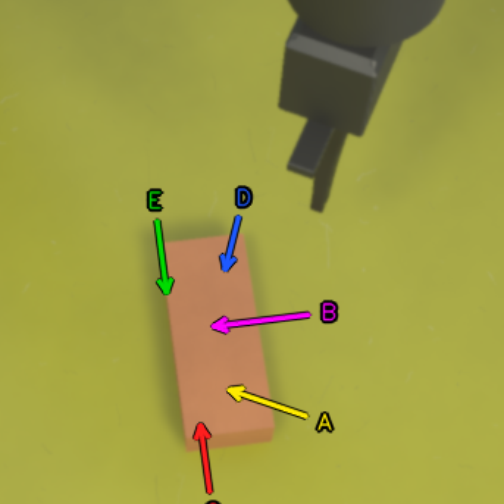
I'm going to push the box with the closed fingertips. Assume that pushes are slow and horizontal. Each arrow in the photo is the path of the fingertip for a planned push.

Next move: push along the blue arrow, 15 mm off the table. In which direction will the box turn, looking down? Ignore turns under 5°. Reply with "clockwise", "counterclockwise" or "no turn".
no turn
